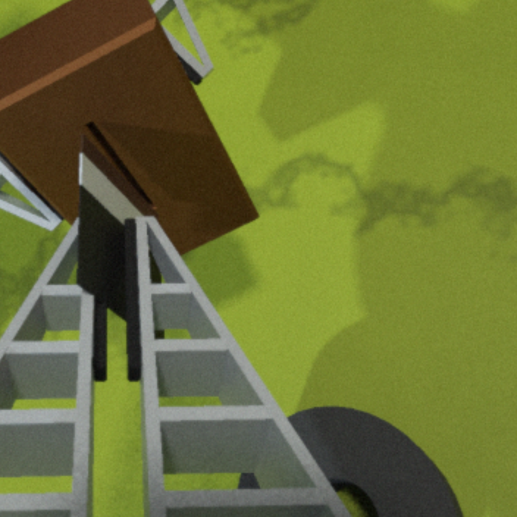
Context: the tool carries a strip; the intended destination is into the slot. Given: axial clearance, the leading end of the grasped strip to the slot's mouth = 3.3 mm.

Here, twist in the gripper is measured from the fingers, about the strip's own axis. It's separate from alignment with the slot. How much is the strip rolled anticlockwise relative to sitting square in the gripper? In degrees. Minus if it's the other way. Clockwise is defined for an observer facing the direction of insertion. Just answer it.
29
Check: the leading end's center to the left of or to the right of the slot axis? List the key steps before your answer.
Leading end at (122, 177), slot at (123, 170)
Gap along the axis ≈ 3.3 mm
Pushed straight in, it lands at (118, 164)
Its miss has a component of 3.4 px to the left
Scale that way ≈ 5.59 px/mm
Offset = 3.4 / 5.59 = 0.6 mm
So: left
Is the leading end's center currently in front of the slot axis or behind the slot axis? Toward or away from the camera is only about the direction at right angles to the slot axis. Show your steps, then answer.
Leading end at (122, 177), slot at (123, 170)
Gap along the axis ≈ 3.3 mm
Pushed straight in, it lands at (118, 164)
Its miss has a component of 7.2 px toward the viewer
Scale that way ≈ 3.73 px/mm
Offset = 7.2 / 3.73 = 1.9 mm
So: in front
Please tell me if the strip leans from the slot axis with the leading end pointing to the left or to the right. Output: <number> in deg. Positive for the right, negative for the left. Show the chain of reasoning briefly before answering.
Leading end at (122, 177)
20 mm back along its center line: (124, 280)
If it were straight, that would be at (153, 270)
The difference has a component of 31.2 px to the left
At about 6.46 px/mm, that's 31.2 / 6.46 = 4.8 mm
Its tail end leans asin(4.8 / 20) = 14° that way, so its leading end points to the right
So: 14
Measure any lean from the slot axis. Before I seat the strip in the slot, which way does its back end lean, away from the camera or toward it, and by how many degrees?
Away from the camera, by 3 degrees.
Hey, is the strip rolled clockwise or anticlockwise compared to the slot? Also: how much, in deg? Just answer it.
anticlockwise, 5°
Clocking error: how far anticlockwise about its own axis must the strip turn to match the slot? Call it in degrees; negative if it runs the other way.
-5
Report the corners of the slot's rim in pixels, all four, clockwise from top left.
(85, 125), (93, 122), (155, 207), (149, 210)
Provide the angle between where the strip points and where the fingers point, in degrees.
8°
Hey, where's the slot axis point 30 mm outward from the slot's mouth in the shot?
(172, 312)
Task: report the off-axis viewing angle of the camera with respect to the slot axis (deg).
48°
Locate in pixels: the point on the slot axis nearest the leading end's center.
(128, 183)
